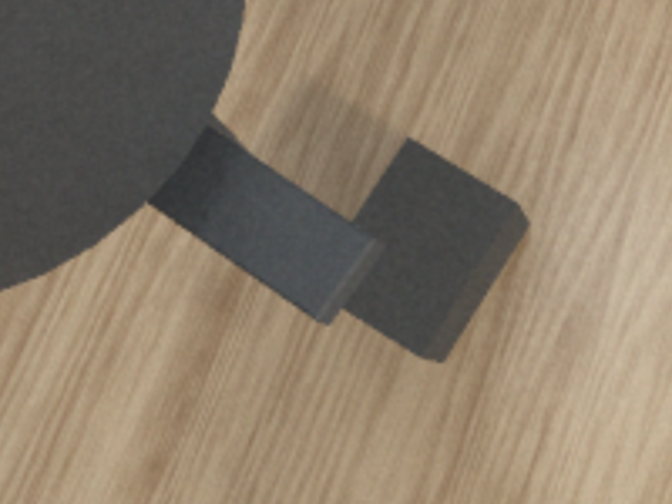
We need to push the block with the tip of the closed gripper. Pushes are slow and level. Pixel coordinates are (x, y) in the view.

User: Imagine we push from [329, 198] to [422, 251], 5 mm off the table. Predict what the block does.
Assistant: It slides along with almost no turn.
